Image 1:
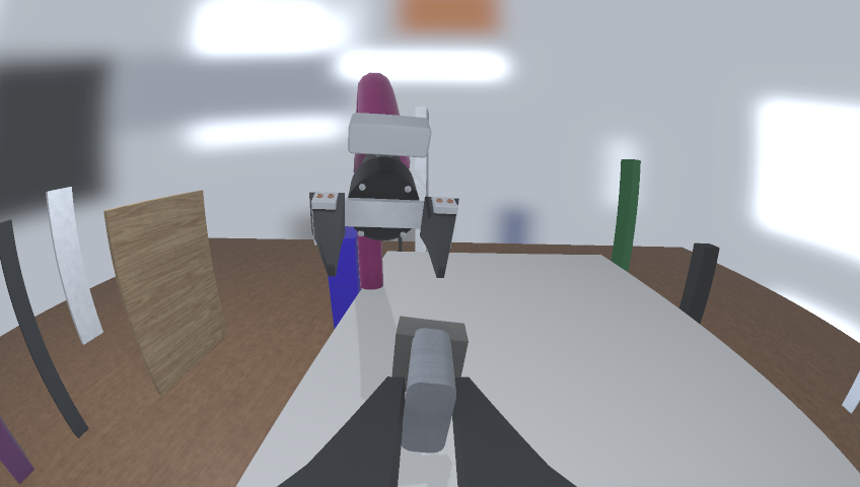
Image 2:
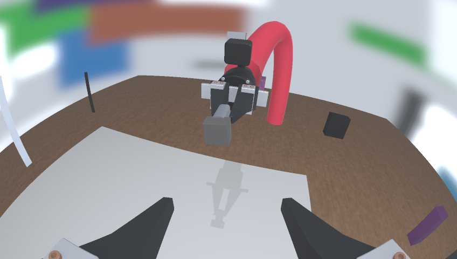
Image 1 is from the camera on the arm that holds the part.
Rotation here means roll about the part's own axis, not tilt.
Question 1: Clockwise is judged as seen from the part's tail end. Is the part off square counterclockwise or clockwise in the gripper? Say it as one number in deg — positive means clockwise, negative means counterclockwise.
7
